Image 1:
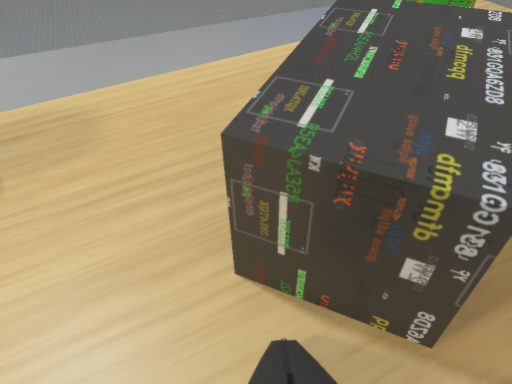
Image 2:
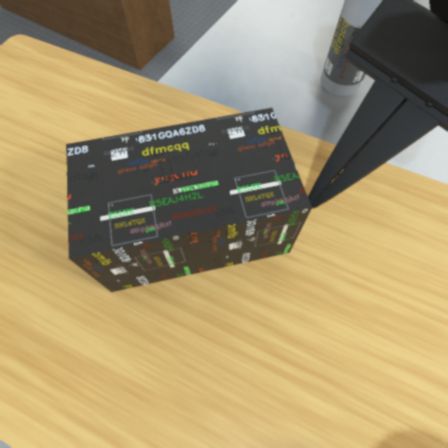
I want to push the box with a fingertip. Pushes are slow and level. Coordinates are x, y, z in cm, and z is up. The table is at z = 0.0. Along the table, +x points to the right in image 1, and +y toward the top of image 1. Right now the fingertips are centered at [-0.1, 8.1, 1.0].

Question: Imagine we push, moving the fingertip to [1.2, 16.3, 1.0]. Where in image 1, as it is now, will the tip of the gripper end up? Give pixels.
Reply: [298, 206]

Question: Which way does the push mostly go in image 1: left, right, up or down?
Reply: up

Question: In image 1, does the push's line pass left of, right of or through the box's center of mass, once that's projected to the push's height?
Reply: Left of it

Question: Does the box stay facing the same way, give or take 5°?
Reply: No
